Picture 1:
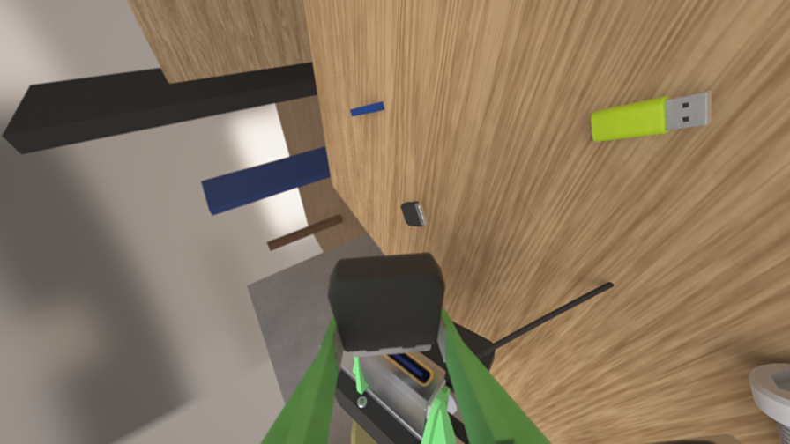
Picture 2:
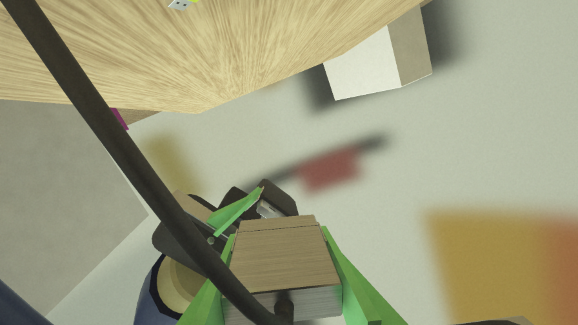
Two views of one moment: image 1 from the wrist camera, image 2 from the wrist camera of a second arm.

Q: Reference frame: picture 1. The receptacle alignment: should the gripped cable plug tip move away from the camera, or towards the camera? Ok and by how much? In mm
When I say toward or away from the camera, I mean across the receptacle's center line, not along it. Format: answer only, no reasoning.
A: 2.5 mm away
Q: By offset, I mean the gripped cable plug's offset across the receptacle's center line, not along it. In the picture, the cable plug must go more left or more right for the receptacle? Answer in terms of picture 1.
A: More right
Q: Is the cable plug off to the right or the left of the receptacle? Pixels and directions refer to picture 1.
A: It's off to the left.
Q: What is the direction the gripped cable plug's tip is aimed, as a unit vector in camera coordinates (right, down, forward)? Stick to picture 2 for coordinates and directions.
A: [0.09, 0.25, -0.97]
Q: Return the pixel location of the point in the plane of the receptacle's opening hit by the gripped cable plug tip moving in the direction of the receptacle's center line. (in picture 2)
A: [279, 235]
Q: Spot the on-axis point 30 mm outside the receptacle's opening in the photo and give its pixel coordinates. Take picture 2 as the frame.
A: [276, 201]
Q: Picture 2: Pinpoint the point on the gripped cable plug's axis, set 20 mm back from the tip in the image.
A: [277, 205]
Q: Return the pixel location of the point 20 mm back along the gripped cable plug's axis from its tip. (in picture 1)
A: [388, 316]
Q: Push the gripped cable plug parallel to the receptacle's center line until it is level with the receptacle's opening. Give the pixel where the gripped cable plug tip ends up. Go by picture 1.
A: [392, 362]
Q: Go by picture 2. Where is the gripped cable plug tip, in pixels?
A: [278, 222]
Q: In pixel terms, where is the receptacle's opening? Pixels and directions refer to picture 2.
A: [278, 228]
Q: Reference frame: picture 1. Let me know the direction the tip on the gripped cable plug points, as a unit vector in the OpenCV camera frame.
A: [0.02, 0.75, 0.66]
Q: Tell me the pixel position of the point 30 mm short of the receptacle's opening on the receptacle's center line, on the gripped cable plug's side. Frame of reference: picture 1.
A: [396, 311]
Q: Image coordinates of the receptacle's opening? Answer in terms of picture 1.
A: [397, 355]
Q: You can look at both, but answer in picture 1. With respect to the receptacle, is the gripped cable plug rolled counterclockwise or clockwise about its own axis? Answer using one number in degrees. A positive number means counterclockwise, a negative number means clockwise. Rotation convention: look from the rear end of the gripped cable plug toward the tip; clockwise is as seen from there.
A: 43
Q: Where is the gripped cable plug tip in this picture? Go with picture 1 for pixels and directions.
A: [391, 347]
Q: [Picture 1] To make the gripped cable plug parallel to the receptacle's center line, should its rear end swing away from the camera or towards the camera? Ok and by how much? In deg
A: 0 degrees
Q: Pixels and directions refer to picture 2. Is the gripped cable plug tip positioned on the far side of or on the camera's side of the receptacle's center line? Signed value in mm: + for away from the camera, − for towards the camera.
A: 3.4
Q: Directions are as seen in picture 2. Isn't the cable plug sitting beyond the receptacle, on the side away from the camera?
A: Yes
